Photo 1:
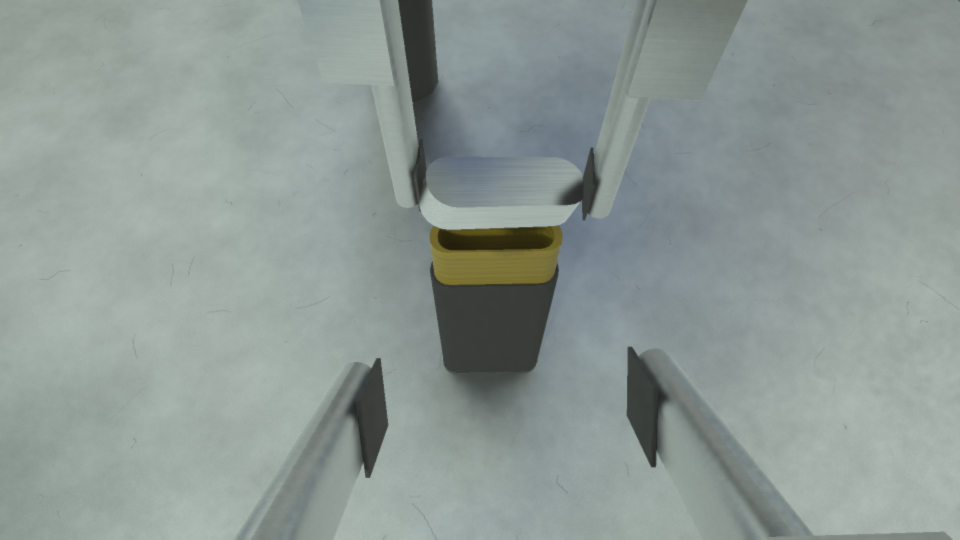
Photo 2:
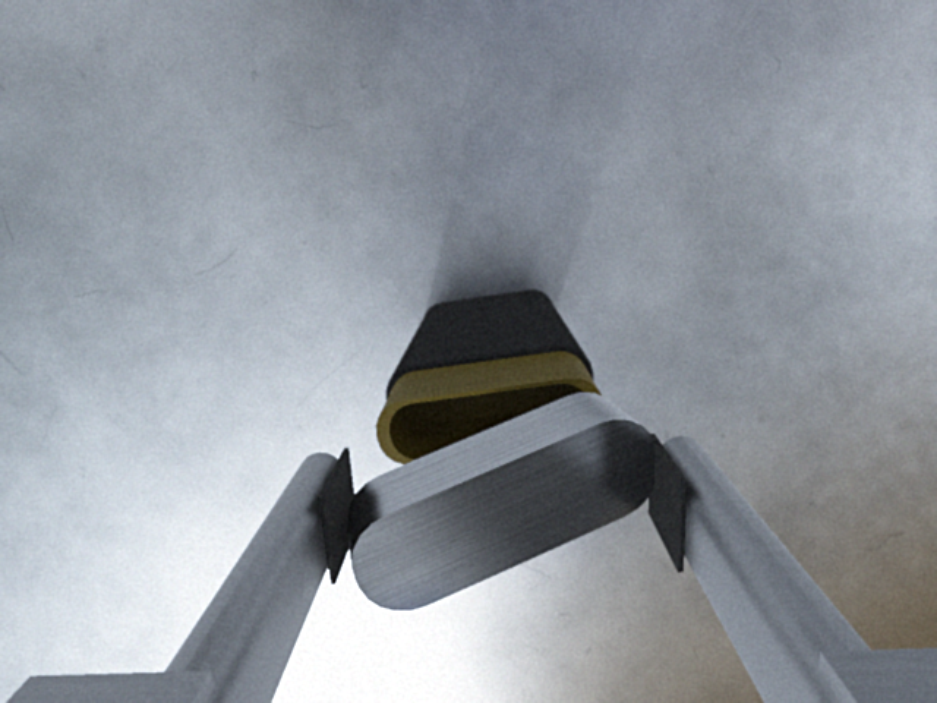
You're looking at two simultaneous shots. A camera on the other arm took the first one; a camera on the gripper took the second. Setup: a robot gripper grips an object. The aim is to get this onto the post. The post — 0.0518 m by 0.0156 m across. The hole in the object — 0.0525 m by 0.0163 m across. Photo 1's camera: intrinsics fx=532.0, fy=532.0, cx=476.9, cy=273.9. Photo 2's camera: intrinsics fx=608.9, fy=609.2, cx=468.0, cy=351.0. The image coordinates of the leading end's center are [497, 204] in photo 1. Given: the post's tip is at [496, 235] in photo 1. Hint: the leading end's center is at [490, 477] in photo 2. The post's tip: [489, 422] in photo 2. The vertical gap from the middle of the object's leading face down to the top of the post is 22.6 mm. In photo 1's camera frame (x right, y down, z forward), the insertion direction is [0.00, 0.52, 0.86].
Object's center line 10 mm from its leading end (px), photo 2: [505, 504]
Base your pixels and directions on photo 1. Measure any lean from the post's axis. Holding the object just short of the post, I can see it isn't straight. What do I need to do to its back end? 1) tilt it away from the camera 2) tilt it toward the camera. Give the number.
1
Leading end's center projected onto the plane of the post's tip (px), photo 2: [490, 433]
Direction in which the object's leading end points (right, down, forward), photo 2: [-0.23, -0.27, 0.93]
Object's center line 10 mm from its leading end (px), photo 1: [505, 187]
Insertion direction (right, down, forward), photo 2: [0.03, -0.24, 0.97]
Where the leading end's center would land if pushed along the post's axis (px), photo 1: [495, 240]
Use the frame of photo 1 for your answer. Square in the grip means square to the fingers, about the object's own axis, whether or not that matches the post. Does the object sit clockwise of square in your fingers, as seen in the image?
No
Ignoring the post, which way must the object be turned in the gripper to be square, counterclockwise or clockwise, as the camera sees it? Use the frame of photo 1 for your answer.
It must be turned clockwise in the gripper.
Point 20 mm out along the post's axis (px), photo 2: [489, 458]
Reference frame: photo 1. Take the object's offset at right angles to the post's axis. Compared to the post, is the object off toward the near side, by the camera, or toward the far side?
Toward the near side, 2.7 mm.
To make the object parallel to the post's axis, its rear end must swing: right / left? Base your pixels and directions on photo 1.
Left
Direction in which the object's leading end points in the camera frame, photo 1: [-0.25, 0.43, 0.87]
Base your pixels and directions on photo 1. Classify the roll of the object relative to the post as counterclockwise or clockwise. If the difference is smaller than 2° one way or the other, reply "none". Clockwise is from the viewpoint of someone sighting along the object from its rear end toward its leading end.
Counterclockwise
